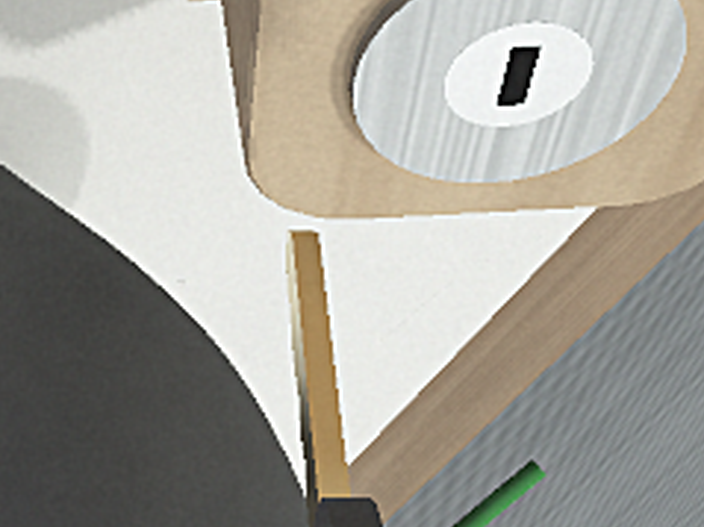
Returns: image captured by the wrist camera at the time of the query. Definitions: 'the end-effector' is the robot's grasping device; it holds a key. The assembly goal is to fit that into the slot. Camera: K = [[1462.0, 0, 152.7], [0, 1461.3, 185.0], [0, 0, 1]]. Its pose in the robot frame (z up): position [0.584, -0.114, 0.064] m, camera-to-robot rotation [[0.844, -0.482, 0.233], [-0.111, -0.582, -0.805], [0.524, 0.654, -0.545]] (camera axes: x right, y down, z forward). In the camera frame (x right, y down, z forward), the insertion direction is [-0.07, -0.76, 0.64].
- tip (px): (300,238)

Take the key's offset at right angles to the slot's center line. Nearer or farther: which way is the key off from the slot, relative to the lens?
Farther
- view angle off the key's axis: 44.7°

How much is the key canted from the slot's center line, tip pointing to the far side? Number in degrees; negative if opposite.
+8.5

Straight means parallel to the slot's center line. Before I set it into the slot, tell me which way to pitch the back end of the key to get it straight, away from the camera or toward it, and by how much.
Away from the camera by 8.5°

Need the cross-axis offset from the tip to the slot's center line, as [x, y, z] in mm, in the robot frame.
[19.2, 9.4, 9.3]
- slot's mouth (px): (518,76)

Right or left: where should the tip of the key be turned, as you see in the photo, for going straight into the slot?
left

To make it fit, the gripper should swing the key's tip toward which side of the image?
Left
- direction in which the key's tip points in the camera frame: [0.00, -0.67, 0.74]
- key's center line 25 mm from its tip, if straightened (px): (341,480)
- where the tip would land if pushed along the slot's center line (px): (288,172)
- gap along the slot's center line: 8.1 mm

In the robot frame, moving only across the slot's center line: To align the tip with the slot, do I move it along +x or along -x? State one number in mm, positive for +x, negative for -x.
+19.2
